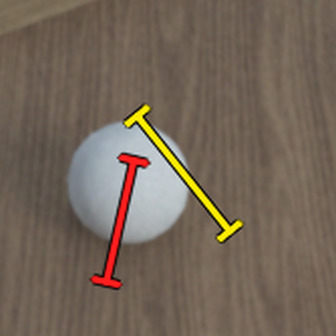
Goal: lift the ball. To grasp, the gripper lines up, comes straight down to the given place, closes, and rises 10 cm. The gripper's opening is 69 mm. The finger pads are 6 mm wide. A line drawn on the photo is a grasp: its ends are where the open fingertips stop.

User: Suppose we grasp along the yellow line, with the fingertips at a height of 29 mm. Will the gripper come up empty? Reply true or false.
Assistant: true
